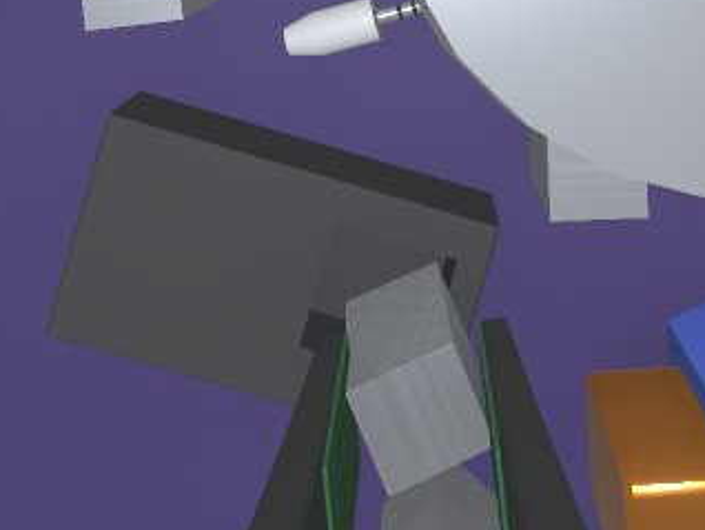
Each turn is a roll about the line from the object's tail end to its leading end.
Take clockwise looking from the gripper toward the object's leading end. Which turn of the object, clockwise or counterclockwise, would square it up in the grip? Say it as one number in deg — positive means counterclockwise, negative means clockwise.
-16

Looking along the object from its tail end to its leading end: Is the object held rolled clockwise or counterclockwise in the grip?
counterclockwise

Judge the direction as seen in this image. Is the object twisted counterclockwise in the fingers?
yes
